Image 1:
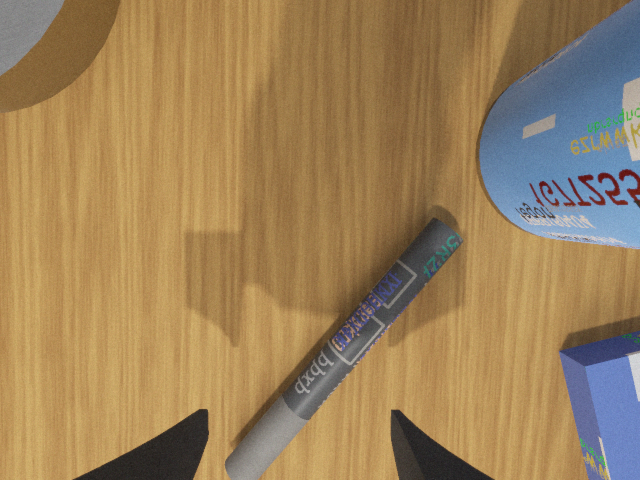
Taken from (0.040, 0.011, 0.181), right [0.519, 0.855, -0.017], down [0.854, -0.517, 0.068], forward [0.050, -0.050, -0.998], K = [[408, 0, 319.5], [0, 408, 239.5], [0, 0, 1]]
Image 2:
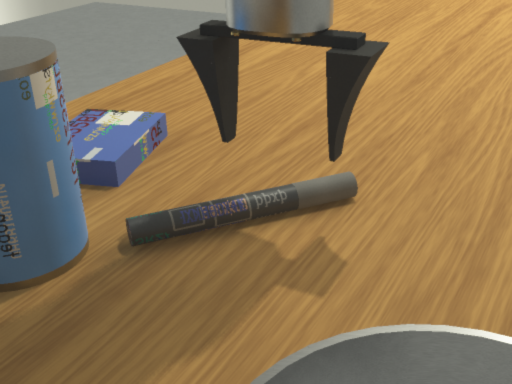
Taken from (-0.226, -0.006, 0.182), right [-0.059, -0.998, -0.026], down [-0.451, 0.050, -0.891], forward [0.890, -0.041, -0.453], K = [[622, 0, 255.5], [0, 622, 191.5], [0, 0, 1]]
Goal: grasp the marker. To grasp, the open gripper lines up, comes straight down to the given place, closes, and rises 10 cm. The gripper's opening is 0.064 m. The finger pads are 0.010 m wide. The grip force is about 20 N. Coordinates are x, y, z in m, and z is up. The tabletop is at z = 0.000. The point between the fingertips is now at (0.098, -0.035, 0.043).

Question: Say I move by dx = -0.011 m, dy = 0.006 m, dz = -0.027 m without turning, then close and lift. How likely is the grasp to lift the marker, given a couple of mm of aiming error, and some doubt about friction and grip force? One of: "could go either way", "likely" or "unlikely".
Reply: unlikely

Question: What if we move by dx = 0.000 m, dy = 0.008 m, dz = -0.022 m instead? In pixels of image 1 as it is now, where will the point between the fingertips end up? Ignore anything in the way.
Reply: (319, 385)
